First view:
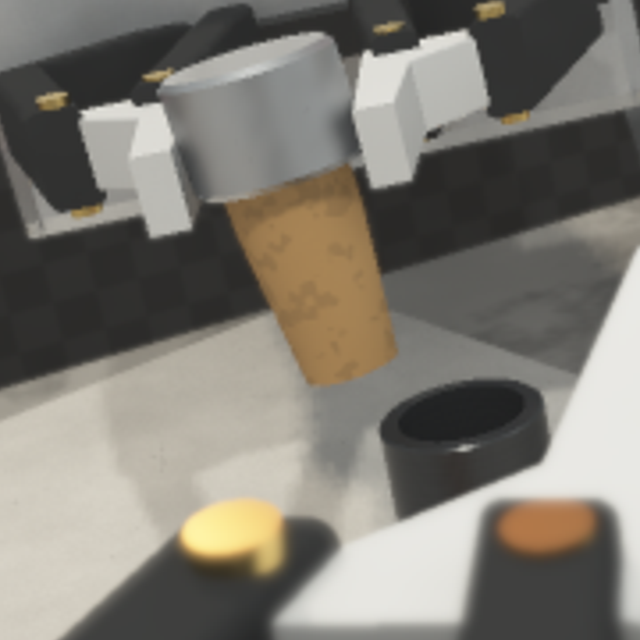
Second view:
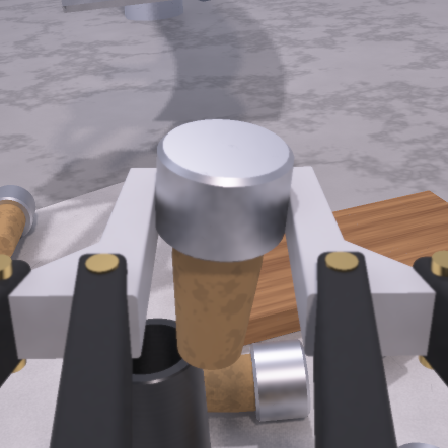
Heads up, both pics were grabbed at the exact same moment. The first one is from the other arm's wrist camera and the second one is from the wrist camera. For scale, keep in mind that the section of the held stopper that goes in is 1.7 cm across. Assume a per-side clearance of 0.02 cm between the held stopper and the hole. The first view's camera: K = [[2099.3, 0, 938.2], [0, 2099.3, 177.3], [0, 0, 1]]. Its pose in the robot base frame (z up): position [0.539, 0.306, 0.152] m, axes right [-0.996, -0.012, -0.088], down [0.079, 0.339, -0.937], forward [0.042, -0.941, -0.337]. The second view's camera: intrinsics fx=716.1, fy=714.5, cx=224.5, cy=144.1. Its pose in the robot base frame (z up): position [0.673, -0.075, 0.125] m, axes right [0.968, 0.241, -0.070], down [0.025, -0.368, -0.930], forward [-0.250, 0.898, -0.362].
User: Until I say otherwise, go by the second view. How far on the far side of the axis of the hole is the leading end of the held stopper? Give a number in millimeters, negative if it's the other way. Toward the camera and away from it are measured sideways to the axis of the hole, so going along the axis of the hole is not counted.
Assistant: -10.5
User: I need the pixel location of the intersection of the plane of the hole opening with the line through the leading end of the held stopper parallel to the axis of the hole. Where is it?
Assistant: [212, 370]
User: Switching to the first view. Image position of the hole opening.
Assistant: [461, 412]
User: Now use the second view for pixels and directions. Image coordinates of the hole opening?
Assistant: [148, 348]
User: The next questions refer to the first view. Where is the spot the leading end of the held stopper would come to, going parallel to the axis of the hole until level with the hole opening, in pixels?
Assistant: [360, 405]
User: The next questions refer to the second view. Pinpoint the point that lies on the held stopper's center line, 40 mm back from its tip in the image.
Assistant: [223, 174]
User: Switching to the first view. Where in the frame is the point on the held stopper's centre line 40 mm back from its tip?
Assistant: [257, 97]
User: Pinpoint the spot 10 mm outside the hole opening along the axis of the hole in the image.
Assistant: [449, 347]
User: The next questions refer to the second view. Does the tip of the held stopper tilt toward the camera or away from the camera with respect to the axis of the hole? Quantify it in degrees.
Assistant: Away, 7.0 deg
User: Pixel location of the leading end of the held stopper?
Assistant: [210, 346]
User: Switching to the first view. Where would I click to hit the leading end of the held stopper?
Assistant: [352, 366]
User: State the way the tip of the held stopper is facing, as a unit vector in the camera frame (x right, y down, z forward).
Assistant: [0.25, 0.93, 0.26]
